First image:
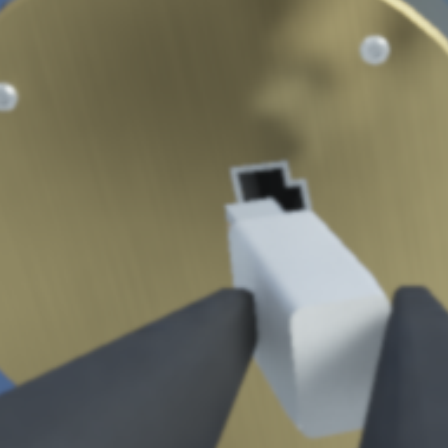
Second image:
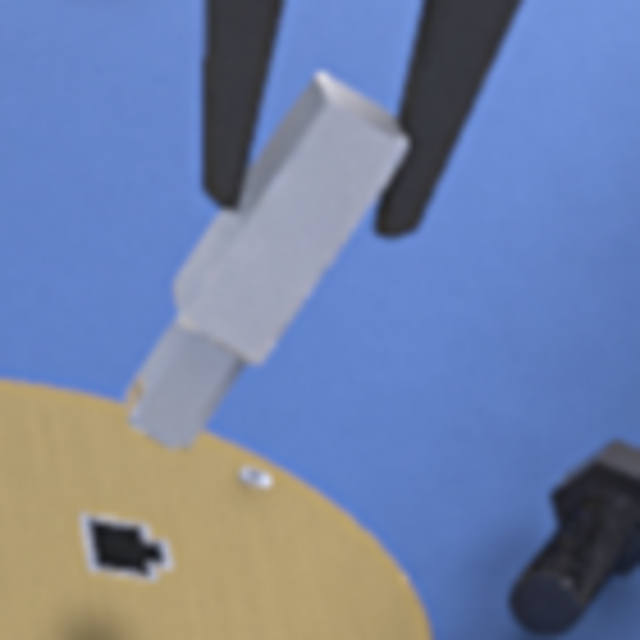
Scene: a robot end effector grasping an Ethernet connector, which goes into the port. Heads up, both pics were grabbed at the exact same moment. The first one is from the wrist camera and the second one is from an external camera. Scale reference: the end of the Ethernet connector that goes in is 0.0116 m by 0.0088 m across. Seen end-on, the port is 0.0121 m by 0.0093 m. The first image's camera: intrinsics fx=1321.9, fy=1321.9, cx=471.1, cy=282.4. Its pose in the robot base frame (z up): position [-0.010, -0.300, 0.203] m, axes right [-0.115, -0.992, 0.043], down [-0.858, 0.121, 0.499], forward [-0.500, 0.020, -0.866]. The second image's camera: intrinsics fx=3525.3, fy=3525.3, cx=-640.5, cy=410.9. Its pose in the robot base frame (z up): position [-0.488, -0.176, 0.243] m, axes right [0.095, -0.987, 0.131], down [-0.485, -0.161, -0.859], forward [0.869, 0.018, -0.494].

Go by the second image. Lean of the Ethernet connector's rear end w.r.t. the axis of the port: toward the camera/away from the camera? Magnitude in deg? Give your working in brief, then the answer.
If it were straight, the Ethernet connector would be seen about 63° from end-on
It's seen about 75° from end-on
Its rear end leans 75 - 63 = 12° away from the camera, so its tip points toward the camera
=> away, 12°
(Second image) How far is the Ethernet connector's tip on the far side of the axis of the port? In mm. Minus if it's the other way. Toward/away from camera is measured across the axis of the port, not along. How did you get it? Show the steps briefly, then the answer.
The second image: tip at (148, 422), port at (118, 547)
The first image: tip at (252, 241), port at (267, 204)
Let g be the gap along the axis, d the offset away from the second image's camera, and s the offset to the right in the second image
s ≈ -0.6 mm
In the second image it looks 16.0 mm out along the axis: 0.87 g + 0.49 d = 16.0
In the first image it looks 5.4 mm out along the axis: 0.46 g - 0.88 d - 0.13 s = 5.4
Solving: g = 16.8 mm, d = 2.8 mm
=> +2.8
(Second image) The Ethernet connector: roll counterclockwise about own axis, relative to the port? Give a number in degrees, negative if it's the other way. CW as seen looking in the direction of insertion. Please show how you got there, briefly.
Across its tip, its midline runs from (118, 405) to (178, 440)
Matched to the port, that would run from (118, 407) to (178, 438)
So it's rolled about 6° clockwise
=> -6
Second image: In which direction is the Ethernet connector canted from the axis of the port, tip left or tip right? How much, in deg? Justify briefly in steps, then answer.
Tip at (148, 422)
30 mm back along its center line: (282, 225)
If it were straight, that would be at (208, 210)
The difference has a component of 76.2 px right
At about 8.42 px/mm, that's 76.2 / 8.42 = 9.0 mm
Its rear end leans asin(9.0 / 30) = 17° that way, so its tip points left
=> left, 17°
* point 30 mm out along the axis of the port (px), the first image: (247, 305)
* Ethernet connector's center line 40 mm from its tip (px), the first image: (327, 343)
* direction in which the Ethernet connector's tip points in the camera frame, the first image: [-0.36, -0.32, 0.87]
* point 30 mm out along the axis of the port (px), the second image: (176, 342)
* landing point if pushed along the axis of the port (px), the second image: (116, 536)
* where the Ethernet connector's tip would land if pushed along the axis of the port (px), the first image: (263, 188)
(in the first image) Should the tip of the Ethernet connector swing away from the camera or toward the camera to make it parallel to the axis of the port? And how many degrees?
toward, 14°
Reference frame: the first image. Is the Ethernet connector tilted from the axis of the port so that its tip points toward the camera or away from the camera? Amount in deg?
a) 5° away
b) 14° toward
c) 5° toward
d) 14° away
d
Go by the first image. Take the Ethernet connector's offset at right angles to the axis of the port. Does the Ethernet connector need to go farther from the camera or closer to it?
Farther from the camera, by 2.6 mm.
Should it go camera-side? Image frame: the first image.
No.
